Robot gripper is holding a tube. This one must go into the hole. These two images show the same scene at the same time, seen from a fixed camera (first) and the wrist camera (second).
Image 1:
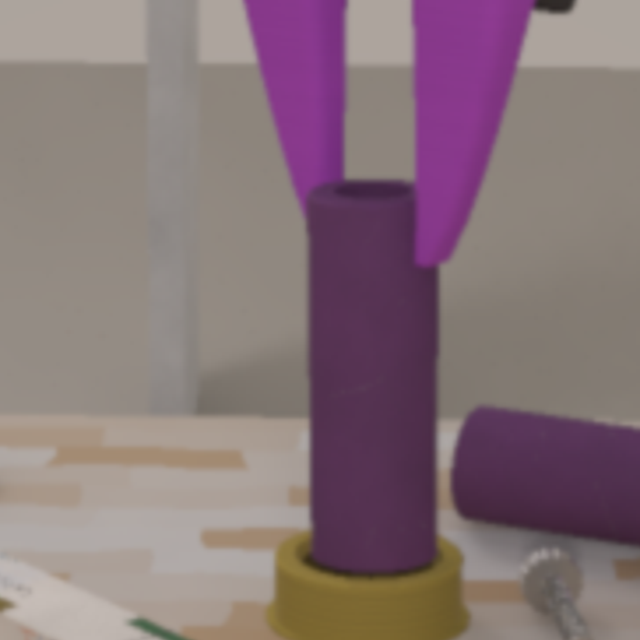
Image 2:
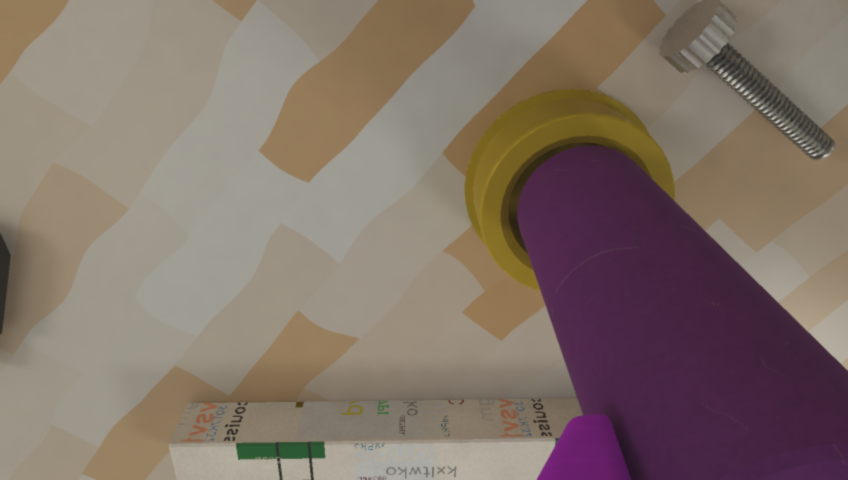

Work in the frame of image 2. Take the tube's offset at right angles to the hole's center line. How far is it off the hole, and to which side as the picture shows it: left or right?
1.0 mm to the right
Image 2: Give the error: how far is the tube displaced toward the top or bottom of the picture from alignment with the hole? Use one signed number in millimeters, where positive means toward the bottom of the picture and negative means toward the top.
-0.6 mm
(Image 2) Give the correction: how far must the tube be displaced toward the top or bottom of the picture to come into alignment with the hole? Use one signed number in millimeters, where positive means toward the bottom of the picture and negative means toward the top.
+0.6 mm
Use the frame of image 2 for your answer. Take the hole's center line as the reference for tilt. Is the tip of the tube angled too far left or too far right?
Too far right
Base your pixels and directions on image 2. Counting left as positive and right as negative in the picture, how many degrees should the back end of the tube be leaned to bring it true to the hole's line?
-2°
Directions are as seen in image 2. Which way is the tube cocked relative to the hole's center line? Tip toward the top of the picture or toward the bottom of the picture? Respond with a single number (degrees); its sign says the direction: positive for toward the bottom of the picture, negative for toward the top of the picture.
0
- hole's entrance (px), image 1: (369, 553)
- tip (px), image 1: (374, 551)
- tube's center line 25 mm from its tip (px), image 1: (373, 444)
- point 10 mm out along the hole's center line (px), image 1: (369, 511)
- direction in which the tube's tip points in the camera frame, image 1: [0.01, 0.93, 0.36]
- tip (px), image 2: (583, 209)
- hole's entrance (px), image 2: (577, 211)
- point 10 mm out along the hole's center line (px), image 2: (590, 230)
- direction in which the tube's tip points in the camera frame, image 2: [0.00, -0.43, 0.90]
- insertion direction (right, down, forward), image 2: [-0.03, -0.43, 0.90]
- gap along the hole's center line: 0.6 mm
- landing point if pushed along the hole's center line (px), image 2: (582, 208)
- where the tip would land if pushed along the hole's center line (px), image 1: (374, 554)
